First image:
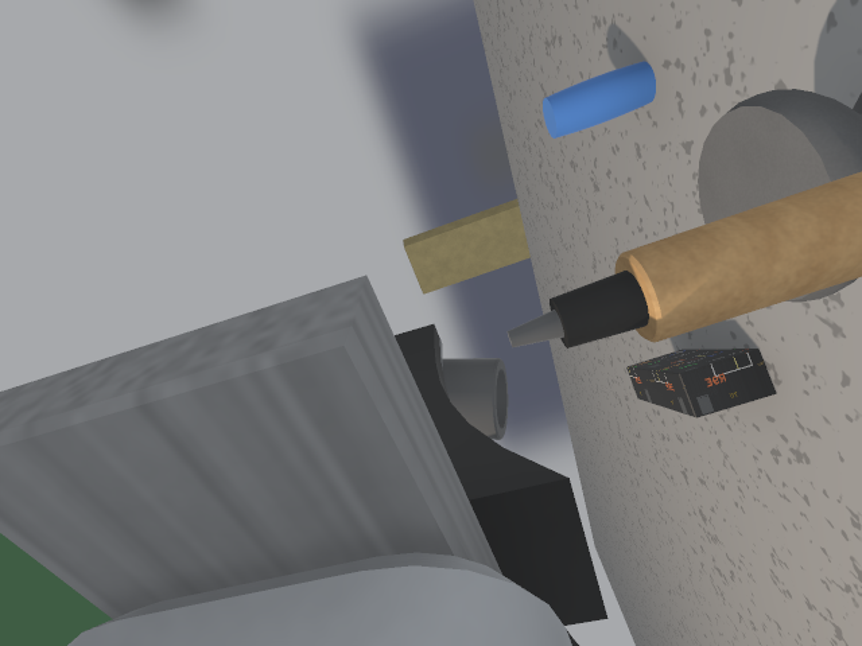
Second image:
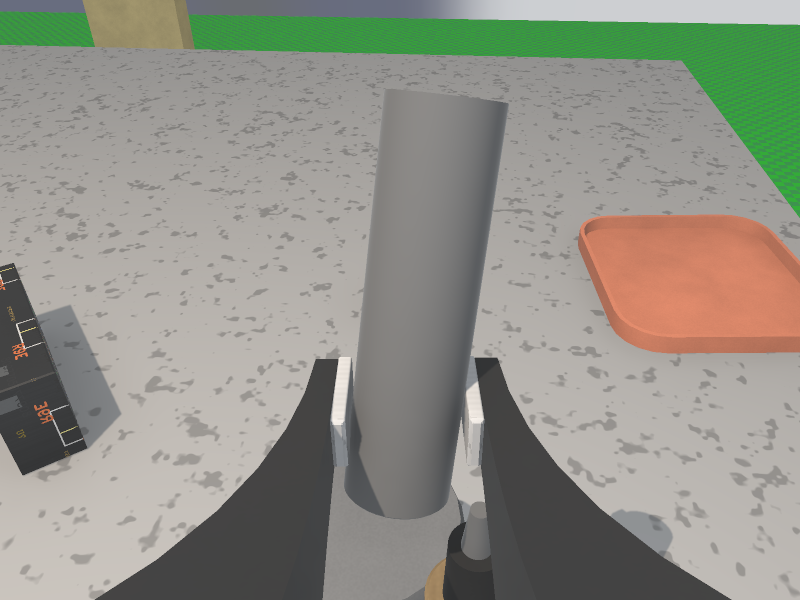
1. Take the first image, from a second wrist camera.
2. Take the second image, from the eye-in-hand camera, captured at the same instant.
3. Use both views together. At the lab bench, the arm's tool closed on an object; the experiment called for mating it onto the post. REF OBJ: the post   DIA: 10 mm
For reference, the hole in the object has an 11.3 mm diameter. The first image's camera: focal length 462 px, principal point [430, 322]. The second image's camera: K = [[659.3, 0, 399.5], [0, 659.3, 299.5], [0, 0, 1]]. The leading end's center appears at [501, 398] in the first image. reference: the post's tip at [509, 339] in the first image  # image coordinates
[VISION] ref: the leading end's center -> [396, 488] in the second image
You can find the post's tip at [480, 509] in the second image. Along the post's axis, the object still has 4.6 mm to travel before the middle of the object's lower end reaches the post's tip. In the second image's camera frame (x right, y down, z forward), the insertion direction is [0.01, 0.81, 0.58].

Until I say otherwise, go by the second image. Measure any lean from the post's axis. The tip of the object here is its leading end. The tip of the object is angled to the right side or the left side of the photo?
It is angled to the left side.
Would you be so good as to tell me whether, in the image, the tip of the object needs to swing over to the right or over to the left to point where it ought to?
It needs to swing 6° over to the right.
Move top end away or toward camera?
toward
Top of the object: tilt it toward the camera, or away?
Toward
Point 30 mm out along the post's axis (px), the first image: [348, 392]
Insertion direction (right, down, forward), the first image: [0.94, -0.32, -0.09]
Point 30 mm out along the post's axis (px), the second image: [494, 352]
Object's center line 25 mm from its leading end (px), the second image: [417, 322]
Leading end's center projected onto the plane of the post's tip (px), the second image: [396, 509]
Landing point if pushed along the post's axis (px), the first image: [525, 391]
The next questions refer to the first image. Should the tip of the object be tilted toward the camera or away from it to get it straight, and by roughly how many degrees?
Away from the camera, 11°
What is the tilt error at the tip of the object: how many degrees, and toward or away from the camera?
11° toward the camera
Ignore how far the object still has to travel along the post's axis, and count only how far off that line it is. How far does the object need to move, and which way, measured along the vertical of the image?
9.5 mm toward the top
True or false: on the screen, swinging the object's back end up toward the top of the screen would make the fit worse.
True
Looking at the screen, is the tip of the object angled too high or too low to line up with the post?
Too low
